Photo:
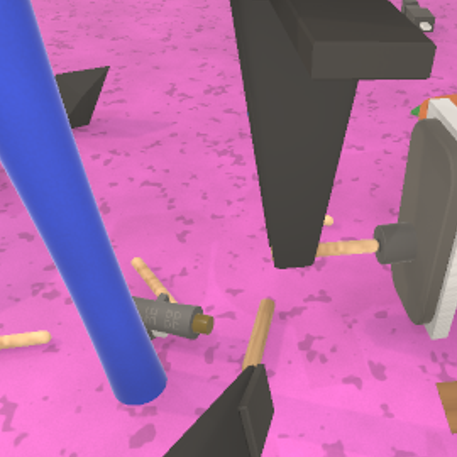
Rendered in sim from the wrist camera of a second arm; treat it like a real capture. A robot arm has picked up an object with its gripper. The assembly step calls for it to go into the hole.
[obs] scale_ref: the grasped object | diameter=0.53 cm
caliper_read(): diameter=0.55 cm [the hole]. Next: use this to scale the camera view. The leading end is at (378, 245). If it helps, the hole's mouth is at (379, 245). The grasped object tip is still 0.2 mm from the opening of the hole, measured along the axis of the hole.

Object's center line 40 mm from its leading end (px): (278, 253)
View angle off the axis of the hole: 73°
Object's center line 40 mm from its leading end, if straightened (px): (279, 258)
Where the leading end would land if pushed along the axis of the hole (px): (379, 245)
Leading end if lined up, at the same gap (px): (378, 245)
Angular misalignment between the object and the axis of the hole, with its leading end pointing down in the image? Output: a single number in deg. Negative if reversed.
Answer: 3
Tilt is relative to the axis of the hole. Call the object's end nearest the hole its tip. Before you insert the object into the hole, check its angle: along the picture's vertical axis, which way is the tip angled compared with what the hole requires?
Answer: Down
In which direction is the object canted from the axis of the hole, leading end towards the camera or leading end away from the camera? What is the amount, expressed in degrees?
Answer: Towards, 4°
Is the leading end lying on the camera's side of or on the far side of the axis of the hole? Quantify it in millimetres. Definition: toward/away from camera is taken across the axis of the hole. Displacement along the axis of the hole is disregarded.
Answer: Hard to tell from this view: somewhere between 7.0 mm to the camera's side and 3.0 mm to the far side. I'd look again from closer, or from another side.
